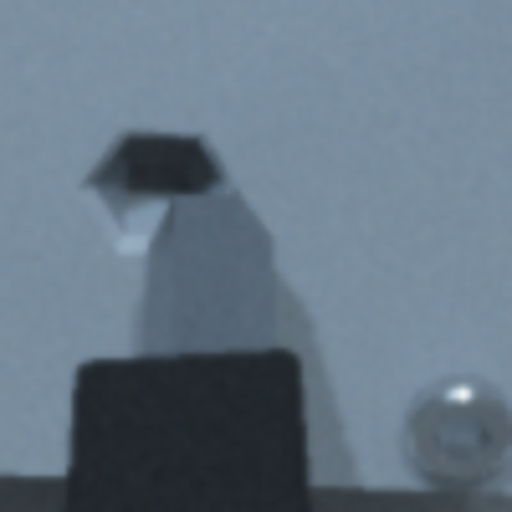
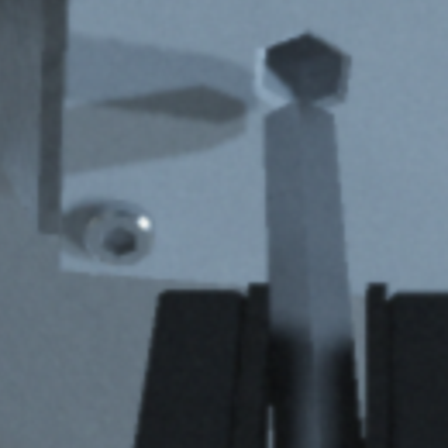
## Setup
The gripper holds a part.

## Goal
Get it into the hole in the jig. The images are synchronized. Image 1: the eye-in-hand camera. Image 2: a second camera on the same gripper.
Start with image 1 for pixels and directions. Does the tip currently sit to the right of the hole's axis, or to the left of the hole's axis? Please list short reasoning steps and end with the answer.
Tip at (210, 237), hole at (160, 193)
Gap along the axis ≈ 4.1 mm
Pushed straight in, it lands at (210, 195)
Its miss has a component of 50.4 px right
Scale that way ≈ 18.38 px/mm
Offset = 50.4 / 18.38 = 2.7 mm
Final answer: right
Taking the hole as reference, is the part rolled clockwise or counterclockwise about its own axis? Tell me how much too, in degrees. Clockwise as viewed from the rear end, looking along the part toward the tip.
counterclockwise, 7 degrees
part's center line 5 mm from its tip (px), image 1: (210, 288)
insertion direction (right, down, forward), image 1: [0.00, -0.43, 0.90]
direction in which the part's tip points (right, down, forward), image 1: [0.00, -0.39, 0.92]
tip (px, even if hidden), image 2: (298, 129)
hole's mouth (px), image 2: (302, 75)
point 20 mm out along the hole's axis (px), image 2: (299, 217)
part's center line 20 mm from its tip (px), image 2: (307, 280)
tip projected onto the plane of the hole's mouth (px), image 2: (299, 102)
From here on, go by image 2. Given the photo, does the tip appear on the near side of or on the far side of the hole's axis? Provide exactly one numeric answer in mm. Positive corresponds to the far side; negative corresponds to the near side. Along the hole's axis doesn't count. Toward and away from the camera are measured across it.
+2.7
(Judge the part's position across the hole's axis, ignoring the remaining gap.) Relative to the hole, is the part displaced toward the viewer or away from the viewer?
Away from the viewer
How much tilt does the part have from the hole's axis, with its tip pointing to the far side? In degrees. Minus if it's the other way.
0
